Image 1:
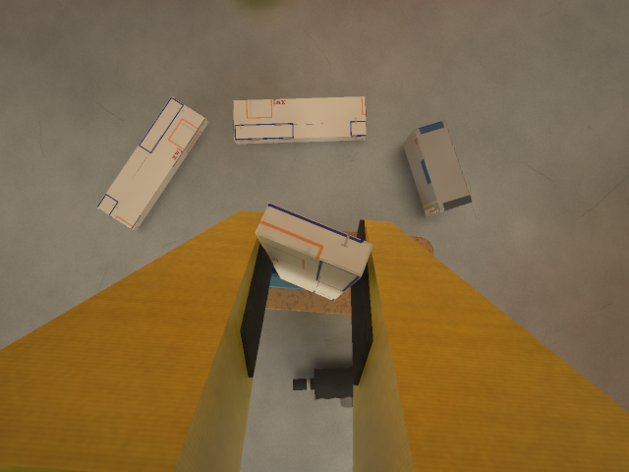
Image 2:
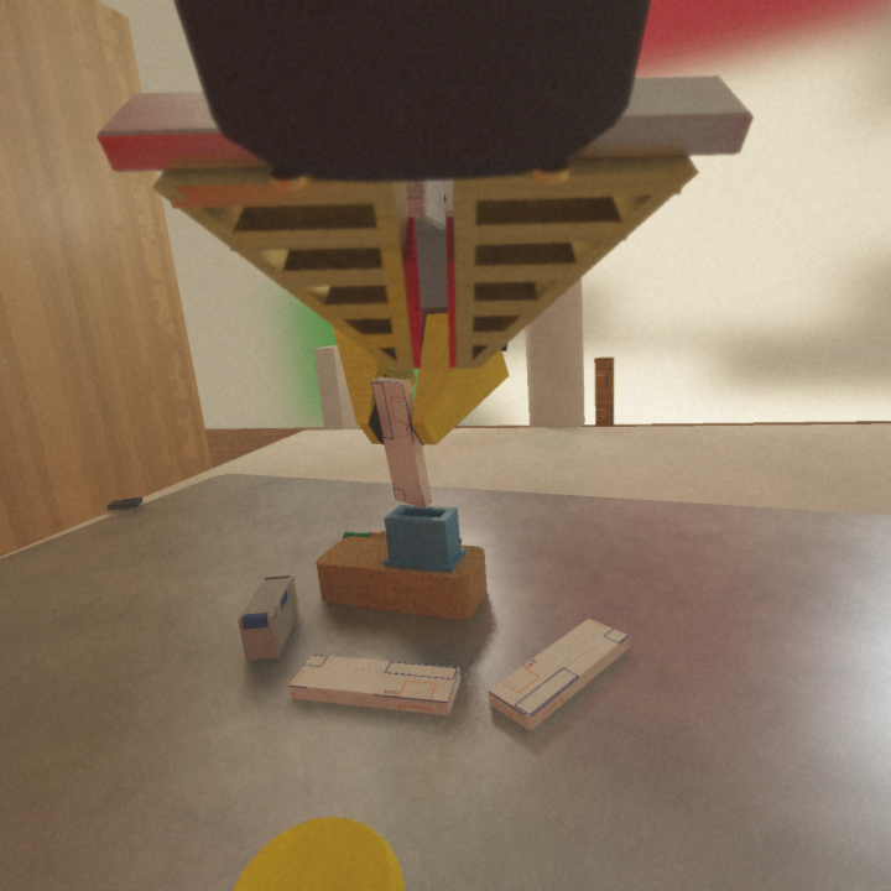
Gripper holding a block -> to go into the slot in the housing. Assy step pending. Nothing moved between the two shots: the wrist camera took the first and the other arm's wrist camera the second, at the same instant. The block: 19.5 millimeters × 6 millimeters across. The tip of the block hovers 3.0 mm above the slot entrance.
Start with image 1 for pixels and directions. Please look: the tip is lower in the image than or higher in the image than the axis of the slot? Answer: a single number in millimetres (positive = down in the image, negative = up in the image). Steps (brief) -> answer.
Tip at (310, 281), slot at (294, 263)
Gap along the axis ≈ 3.0 mm
Pushed straight in, it lands at (310, 281)
Its miss has a component of 17.9 px down in the image
Scale that way ≈ 2.84 px/mm
Offset = 17.9 / 2.84 = 6.3 mm
Answer: 6.3
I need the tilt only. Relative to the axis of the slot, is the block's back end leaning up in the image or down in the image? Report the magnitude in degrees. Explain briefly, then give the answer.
Tip at (310, 281)
50 mm back along its center line: (312, 254)
If it were straight, that would be at (309, 298)
The difference has a component of 44.2 px up in the image
At about 4.85 px/mm, that's 44.2 / 4.85 = 9.1 mm
Its back end leans asin(9.1 / 50) = 10° that way, so its tip points down in the image
Answer: up, 10°
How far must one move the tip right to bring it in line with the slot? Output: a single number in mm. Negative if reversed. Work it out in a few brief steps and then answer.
Tip at (310, 281), slot at (294, 263)
Gap along the axis ≈ 3.0 mm
Pushed straight in, it lands at (310, 281)
Its miss has a component of 16.3 px right
Scale that way ≈ 2.82 px/mm
Offset = 16.3 / 2.82 = 5.8 mm
Answer: -5.8
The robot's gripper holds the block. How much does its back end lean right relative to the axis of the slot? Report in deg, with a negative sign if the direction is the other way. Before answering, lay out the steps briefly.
Tip at (310, 281)
50 mm back along its center line: (312, 254)
If it were straight, that would be at (309, 298)
The difference has a component of 3.8 px right
At about 4.83 px/mm, that's 3.8 / 4.83 = 0.8 mm
Its back end leans asin(0.8 / 50) = 1° that way, so its tip points left
Answer: 1
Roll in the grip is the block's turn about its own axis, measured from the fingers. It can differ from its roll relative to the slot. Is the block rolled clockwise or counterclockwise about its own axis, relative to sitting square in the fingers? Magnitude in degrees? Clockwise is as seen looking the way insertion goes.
clockwise, 18°
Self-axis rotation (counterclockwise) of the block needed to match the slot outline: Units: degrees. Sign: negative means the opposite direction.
18
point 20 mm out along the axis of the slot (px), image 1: (290, 264)
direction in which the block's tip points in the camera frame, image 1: [-0.02, 0.24, 0.97]
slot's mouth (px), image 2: (421, 512)
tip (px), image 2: (413, 501)
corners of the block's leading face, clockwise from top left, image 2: (395, 500), (403, 495), (432, 503), (424, 508)
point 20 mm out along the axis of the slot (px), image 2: (417, 473)
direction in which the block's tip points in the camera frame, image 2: [0.14, 0.91, 0.40]
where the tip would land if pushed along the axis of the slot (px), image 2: (414, 507)
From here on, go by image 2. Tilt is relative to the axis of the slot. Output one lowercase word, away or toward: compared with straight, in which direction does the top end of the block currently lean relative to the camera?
toward
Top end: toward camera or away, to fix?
away
